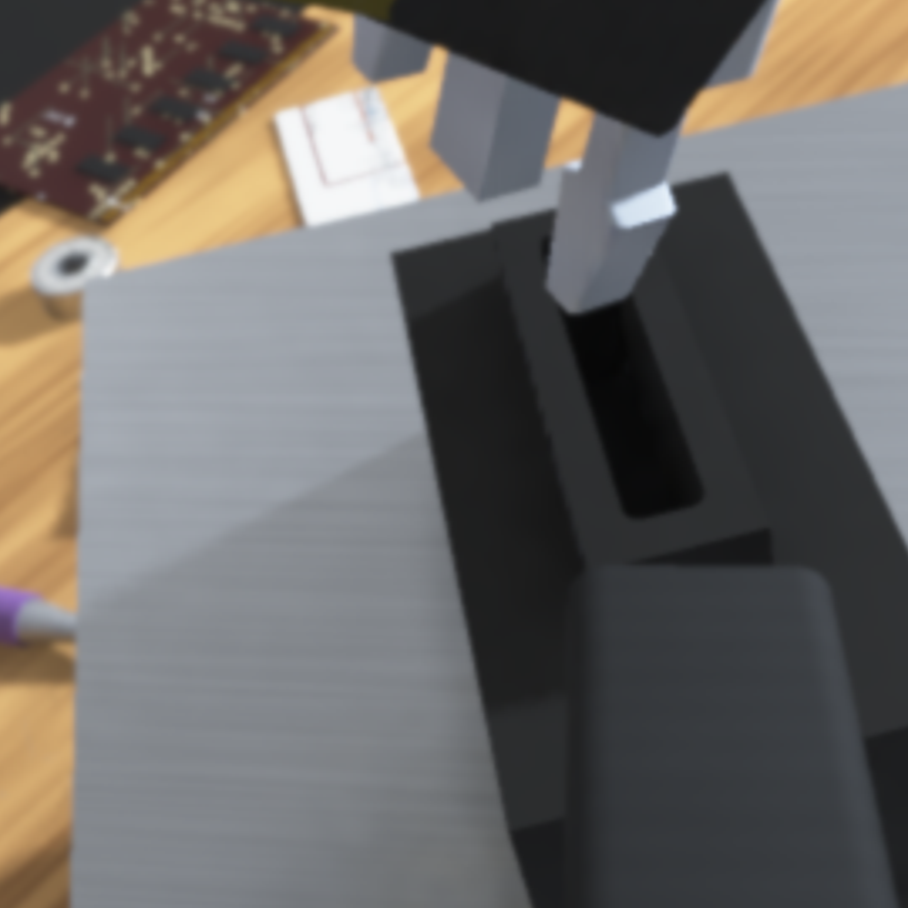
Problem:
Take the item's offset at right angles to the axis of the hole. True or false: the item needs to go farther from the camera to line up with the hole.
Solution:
True
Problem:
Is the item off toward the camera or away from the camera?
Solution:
toward the camera
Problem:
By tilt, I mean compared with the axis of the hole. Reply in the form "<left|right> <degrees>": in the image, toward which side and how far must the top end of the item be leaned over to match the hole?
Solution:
left 20
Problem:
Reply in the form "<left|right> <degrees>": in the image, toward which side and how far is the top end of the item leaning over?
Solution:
right 20
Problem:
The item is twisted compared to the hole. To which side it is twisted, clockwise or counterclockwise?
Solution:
Counterclockwise
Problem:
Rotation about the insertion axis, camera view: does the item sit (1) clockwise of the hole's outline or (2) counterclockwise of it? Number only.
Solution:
2
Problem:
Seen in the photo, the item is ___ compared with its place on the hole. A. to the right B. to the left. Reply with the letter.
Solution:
B
